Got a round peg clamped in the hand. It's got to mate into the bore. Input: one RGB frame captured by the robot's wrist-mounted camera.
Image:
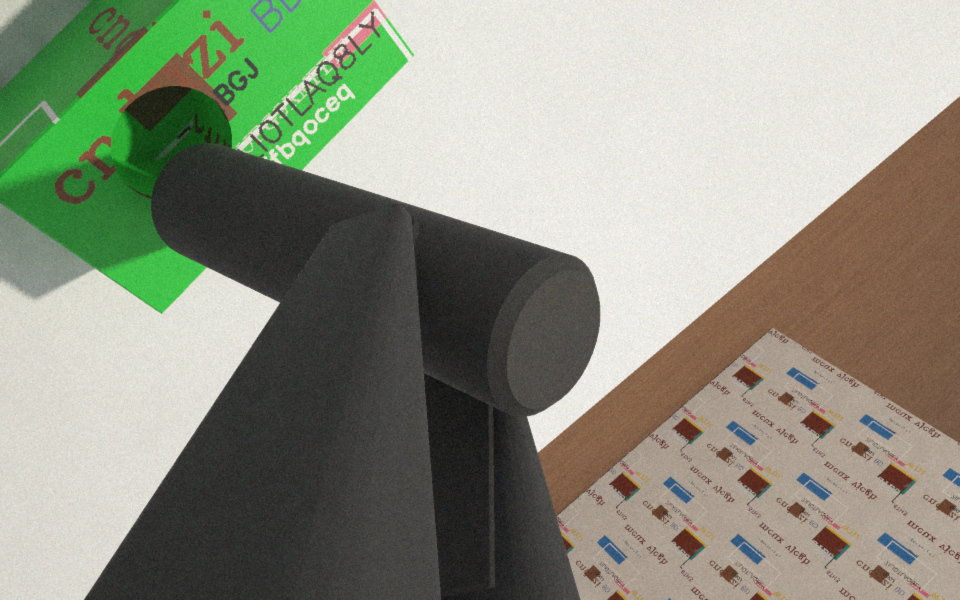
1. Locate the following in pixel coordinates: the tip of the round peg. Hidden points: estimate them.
(201, 199)
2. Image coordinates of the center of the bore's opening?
(173, 145)
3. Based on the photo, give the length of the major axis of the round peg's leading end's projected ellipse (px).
98 px
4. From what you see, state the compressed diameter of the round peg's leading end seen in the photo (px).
87 px
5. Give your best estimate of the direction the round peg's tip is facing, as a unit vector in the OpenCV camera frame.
[-0.72, -0.28, 0.64]
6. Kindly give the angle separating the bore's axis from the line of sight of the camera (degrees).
27.0°
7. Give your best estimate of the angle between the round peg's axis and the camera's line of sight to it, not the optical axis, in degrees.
32.1°
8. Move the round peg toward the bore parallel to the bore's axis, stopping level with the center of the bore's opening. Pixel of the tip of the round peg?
(186, 183)
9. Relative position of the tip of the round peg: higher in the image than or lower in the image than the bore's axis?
Lower
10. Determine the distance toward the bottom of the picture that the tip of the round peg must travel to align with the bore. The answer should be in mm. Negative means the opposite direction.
-6.5
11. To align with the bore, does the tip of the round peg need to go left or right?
Left
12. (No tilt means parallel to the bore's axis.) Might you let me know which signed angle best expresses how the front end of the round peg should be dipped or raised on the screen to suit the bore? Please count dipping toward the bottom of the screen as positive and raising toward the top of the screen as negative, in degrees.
-7.5°
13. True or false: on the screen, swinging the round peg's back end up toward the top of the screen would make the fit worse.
True
